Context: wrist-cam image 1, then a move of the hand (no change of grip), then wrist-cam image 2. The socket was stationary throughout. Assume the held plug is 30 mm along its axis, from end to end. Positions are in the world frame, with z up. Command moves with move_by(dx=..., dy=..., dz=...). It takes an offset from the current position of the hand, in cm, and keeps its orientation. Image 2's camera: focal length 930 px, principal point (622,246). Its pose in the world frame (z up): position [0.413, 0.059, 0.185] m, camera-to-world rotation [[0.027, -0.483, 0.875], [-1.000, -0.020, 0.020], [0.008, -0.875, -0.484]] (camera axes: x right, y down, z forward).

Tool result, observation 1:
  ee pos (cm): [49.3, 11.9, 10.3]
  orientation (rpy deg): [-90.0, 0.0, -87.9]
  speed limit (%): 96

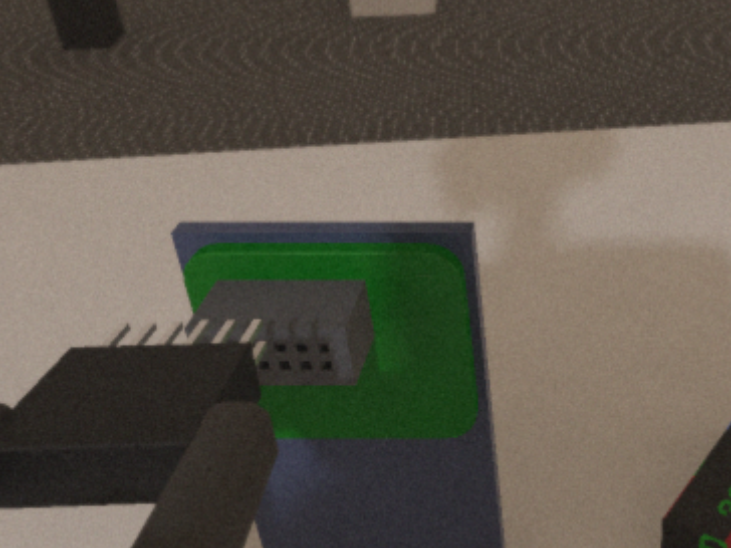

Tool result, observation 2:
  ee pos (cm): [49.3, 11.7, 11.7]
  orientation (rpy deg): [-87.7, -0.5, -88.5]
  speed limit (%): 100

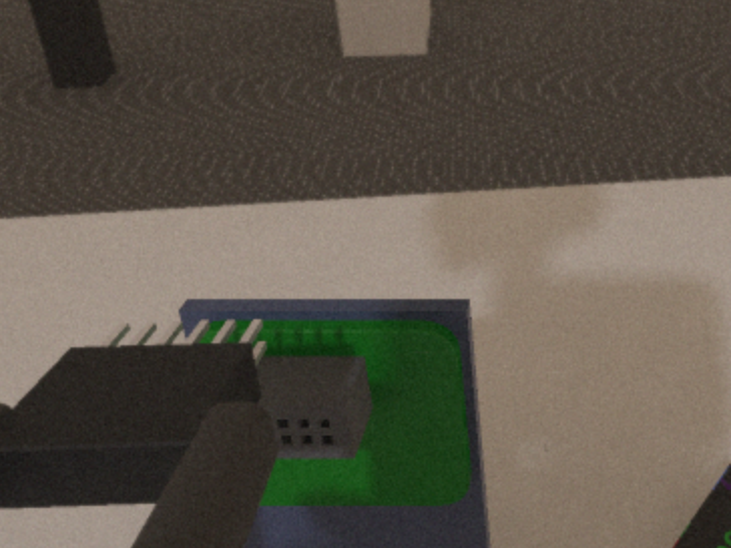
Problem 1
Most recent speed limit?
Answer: 100%

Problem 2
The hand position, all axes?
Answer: [49.3, 11.7, 11.7]
